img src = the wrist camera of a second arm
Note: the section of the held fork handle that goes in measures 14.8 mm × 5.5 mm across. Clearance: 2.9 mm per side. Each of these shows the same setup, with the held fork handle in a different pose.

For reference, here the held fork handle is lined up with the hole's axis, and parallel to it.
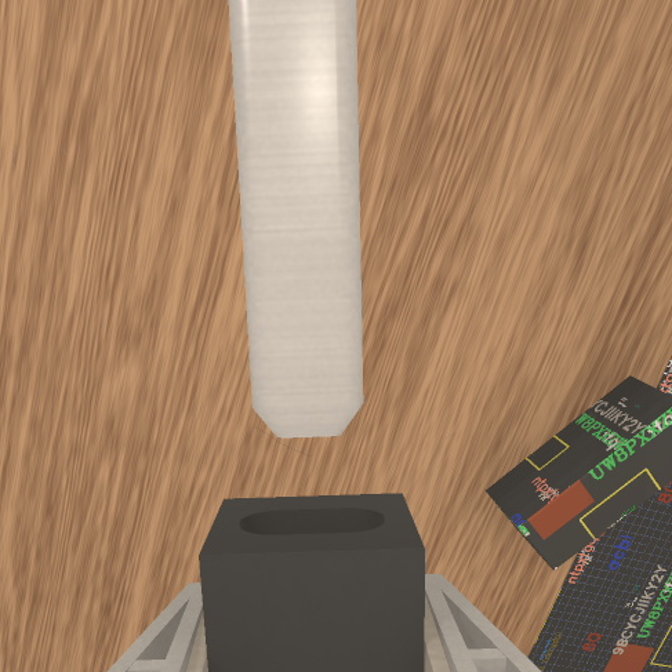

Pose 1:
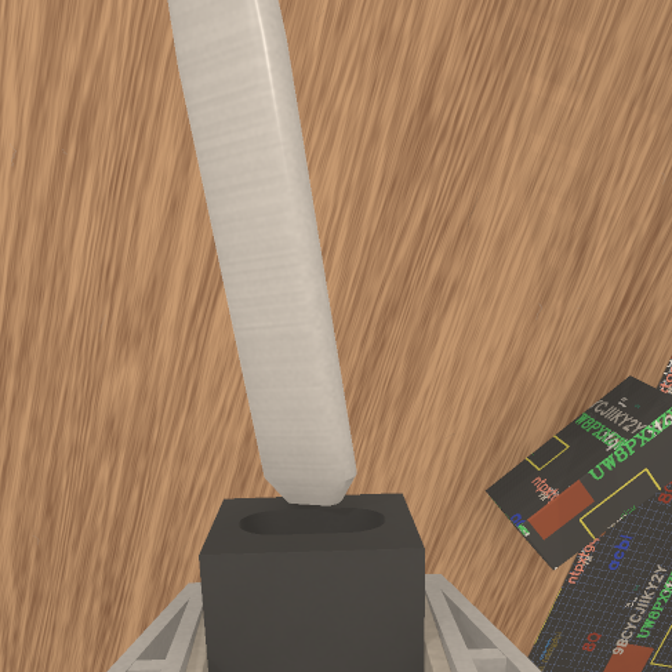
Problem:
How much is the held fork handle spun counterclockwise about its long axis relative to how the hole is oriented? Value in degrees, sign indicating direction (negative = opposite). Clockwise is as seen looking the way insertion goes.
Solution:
-31

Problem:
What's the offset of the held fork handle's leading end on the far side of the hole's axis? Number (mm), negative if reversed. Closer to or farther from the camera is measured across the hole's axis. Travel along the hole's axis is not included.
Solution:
5.4

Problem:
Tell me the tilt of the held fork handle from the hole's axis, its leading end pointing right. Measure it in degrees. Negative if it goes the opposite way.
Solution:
8

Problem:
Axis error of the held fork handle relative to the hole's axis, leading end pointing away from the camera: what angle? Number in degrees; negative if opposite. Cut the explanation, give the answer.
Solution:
5
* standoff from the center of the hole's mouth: 1.4 mm

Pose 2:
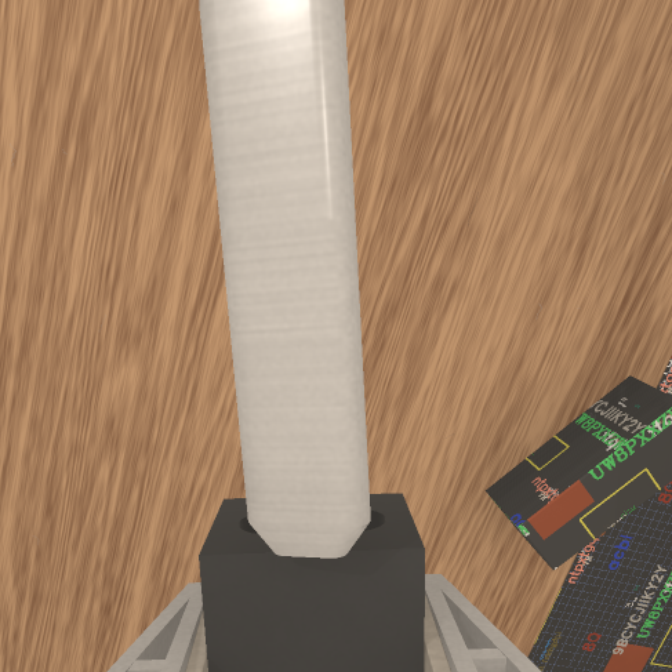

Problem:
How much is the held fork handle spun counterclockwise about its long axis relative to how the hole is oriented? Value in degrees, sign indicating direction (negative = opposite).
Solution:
-18

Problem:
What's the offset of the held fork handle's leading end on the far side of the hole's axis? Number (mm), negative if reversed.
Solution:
-15.9

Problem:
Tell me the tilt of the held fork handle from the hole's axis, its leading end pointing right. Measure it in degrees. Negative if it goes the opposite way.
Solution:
2

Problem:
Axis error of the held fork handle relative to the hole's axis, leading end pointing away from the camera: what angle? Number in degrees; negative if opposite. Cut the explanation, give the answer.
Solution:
-1
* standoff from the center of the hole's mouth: 1.2 mm

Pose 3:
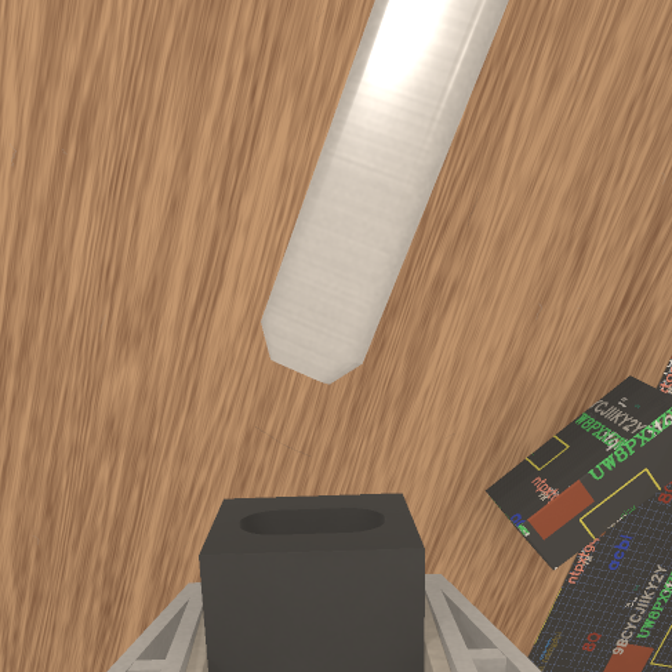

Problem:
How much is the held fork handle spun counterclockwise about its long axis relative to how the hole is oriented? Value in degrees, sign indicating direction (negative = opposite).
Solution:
-19

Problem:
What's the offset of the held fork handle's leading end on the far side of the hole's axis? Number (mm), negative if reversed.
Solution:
0.9

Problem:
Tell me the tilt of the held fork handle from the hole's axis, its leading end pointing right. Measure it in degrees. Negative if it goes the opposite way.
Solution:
-23

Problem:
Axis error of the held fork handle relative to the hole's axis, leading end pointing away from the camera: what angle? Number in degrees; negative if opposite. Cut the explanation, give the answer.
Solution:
2
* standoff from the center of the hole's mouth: 20.6 mm

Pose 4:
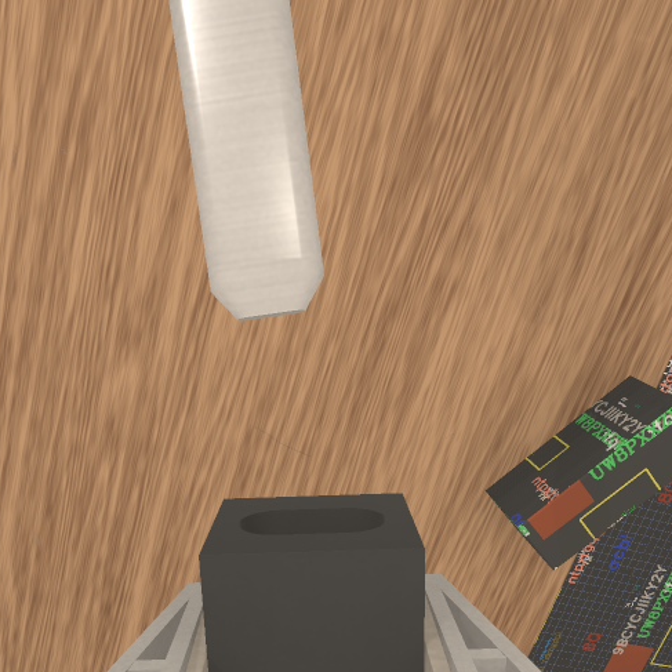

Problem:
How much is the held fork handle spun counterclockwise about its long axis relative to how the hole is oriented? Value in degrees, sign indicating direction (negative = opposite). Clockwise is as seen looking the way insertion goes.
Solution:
-1

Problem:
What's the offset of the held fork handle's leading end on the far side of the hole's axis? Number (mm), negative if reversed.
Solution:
0.6

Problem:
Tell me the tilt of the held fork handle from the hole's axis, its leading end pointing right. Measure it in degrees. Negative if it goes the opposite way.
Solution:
5

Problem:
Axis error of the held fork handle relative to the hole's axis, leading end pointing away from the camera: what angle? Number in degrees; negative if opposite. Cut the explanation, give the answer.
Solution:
-9
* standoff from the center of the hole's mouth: 27.9 mm

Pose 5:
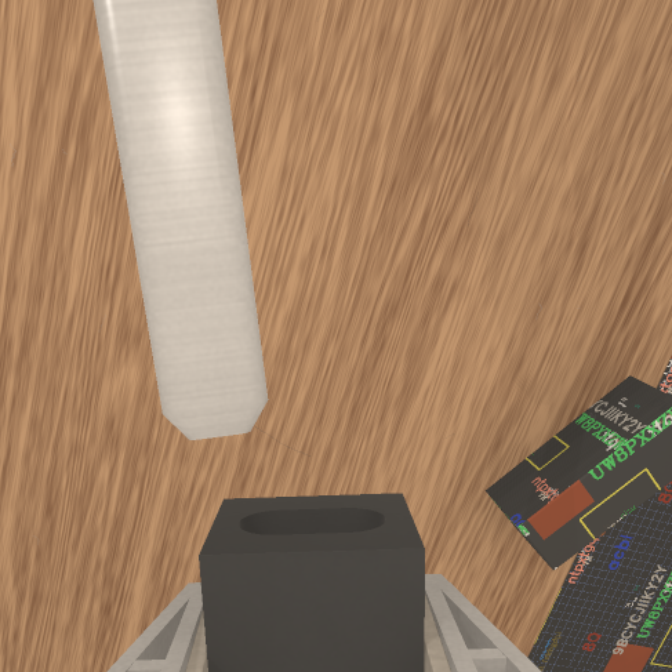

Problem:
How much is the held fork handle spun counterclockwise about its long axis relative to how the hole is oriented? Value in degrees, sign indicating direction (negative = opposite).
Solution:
7

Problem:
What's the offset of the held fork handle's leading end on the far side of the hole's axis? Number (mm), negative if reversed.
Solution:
5.5

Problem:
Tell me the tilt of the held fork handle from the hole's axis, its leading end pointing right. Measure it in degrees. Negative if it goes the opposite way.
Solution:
4

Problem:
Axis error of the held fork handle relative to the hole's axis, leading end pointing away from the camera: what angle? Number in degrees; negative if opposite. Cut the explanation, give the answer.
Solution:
-1
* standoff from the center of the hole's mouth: 11.7 mm

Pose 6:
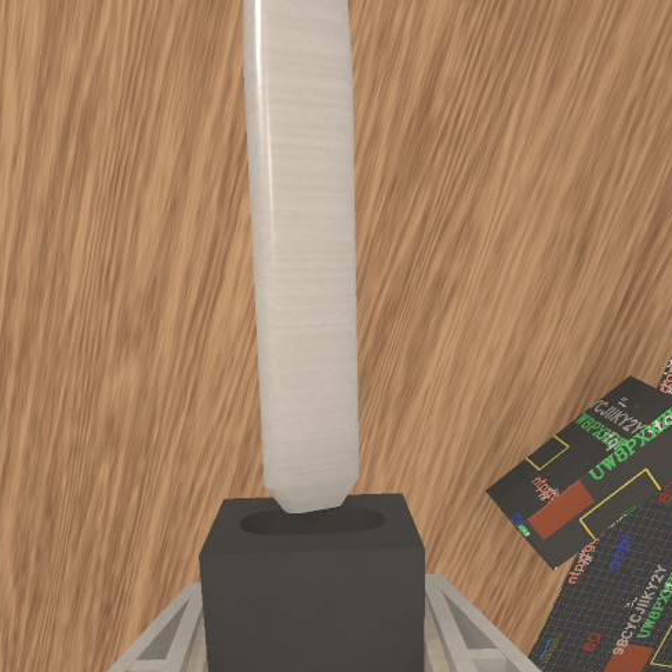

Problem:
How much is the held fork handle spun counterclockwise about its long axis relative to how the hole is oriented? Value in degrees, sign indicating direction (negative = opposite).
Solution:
29

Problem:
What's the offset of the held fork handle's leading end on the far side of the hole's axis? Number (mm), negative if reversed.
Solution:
5.2

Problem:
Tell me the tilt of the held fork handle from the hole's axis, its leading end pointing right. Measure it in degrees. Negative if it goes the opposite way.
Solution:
0

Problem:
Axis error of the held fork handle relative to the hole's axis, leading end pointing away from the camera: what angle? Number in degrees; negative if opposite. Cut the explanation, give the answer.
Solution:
-1
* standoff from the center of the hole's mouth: 0.4 mm

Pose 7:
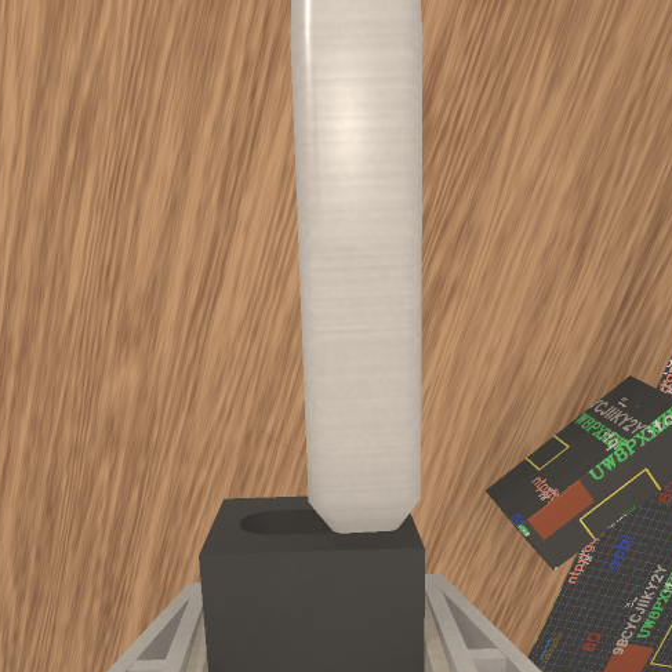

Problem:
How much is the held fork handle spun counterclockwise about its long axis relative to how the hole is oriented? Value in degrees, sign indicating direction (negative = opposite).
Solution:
3

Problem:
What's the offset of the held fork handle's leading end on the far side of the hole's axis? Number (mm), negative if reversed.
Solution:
-4.3

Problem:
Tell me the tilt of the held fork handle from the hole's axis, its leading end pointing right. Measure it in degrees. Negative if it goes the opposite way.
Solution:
0

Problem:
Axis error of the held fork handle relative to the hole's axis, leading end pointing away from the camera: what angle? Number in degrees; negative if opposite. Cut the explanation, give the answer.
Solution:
0
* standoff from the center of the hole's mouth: 0.1 mm
